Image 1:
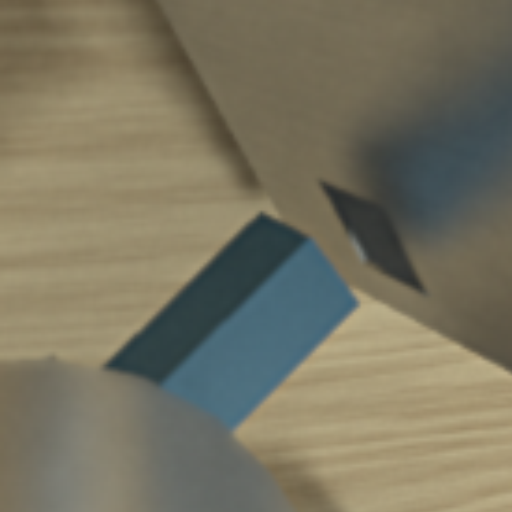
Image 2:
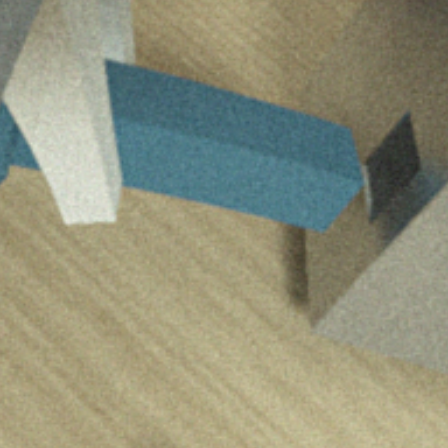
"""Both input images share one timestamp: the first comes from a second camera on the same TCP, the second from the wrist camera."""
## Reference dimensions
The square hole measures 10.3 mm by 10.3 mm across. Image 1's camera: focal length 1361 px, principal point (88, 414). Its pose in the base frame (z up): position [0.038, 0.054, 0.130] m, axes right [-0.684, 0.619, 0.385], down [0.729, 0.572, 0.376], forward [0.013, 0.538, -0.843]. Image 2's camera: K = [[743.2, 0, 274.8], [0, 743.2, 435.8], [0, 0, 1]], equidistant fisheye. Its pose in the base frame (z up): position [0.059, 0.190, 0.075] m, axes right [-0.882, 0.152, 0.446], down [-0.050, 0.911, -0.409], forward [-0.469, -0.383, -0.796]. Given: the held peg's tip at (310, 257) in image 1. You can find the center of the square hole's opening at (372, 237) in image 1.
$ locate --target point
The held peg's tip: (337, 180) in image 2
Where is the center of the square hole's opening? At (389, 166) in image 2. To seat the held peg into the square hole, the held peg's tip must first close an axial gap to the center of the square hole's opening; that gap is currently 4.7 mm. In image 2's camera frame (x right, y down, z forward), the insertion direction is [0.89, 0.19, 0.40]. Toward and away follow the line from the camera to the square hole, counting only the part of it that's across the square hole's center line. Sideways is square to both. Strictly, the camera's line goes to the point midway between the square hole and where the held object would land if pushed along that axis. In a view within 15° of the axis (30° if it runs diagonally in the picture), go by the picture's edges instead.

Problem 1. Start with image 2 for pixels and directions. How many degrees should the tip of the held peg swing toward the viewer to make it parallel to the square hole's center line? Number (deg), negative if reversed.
5
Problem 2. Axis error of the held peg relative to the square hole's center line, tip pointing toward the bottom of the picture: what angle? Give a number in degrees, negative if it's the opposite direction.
-4
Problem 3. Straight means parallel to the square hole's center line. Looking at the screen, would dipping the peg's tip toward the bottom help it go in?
Yes
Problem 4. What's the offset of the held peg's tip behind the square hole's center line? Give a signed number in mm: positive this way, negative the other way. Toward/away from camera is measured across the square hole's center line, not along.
2.5
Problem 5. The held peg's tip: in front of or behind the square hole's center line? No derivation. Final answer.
Behind
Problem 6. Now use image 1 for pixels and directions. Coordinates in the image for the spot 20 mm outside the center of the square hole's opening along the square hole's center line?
(209, 370)
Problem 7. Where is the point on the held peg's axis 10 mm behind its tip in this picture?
(236, 329)
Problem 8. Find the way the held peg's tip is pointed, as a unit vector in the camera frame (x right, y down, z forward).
[0.71, -0.70, 0.01]
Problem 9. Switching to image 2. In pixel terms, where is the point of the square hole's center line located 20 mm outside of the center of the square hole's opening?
(239, 108)
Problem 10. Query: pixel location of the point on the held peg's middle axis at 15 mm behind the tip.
(225, 149)
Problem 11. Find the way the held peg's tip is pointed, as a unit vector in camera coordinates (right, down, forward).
[0.89, 0.09, 0.45]
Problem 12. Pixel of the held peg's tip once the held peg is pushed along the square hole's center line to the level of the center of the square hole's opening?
(369, 192)
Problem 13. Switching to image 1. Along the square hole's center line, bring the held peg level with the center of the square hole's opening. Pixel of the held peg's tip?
(346, 227)
